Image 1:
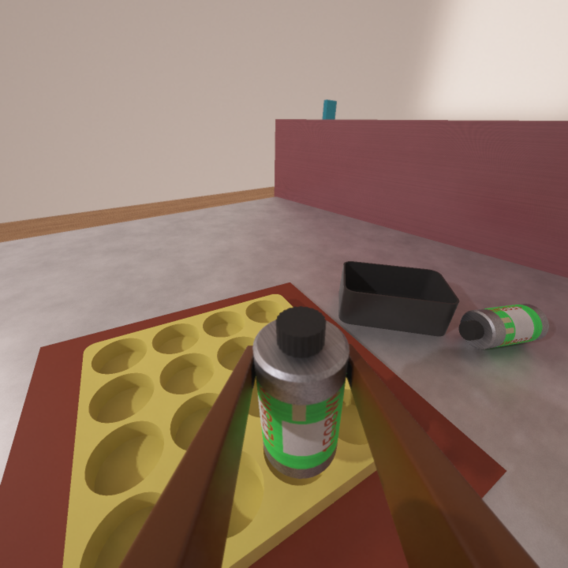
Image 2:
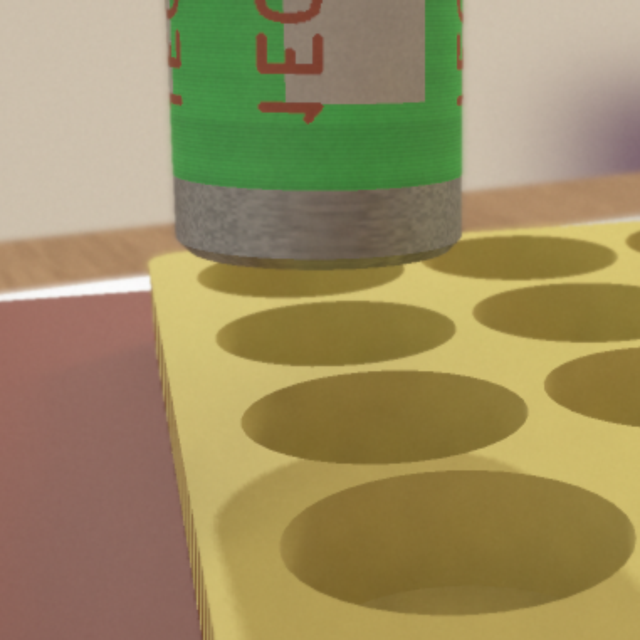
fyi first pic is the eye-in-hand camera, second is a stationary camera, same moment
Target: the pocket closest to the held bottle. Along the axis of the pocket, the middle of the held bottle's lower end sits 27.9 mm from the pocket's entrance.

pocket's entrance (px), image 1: [296, 446]
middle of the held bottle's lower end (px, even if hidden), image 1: [299, 439]
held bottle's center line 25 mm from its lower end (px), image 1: [300, 413]
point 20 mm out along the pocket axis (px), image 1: [298, 430]
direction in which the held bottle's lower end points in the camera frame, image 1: [0.02, 0.87, 0.49]
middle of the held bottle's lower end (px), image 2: [320, 246]
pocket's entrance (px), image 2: [385, 413]
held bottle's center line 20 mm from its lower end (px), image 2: [318, 122]
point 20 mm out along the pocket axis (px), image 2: [381, 296]
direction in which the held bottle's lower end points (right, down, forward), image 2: [-0.02, 0.97, 0.26]
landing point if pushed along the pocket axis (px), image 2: [328, 408]
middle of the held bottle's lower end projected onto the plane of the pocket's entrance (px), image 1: [297, 462]
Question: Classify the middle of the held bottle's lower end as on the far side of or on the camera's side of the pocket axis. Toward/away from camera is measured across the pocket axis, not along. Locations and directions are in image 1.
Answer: camera's side
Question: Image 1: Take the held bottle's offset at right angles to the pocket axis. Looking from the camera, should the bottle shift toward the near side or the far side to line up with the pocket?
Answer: Far side
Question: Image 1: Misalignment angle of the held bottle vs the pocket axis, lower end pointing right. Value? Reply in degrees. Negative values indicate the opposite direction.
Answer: 3.3
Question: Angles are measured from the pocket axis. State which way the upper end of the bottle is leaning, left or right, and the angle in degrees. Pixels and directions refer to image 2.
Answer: Right, 1.8 degrees
